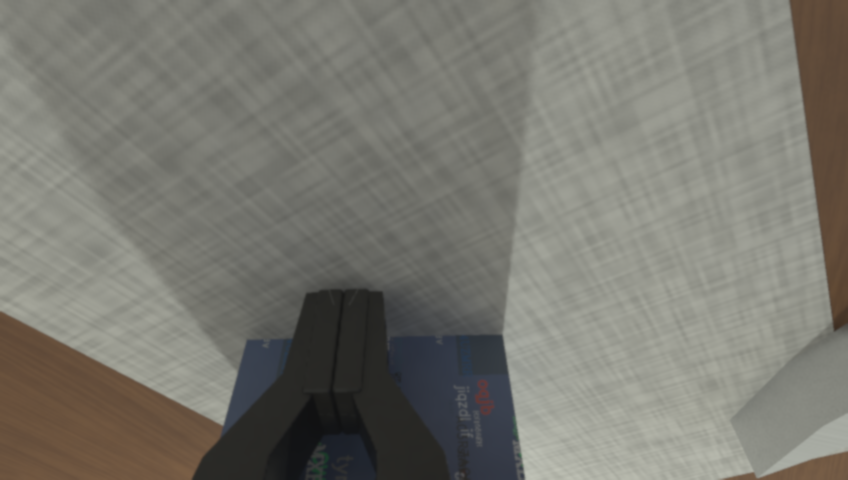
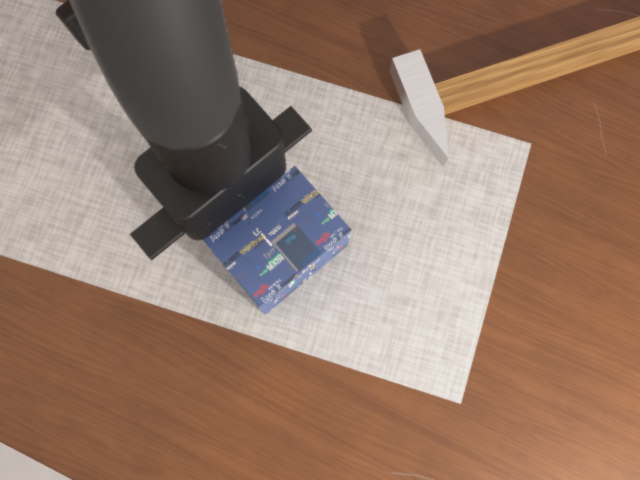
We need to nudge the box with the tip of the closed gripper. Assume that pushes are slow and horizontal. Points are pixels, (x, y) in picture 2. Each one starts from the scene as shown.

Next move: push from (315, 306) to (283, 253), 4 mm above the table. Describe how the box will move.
It slides along with almost no turn.

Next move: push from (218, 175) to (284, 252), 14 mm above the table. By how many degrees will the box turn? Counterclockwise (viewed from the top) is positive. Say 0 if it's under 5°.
0

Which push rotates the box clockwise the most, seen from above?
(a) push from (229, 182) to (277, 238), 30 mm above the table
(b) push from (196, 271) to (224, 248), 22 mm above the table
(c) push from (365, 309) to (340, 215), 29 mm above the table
(b)
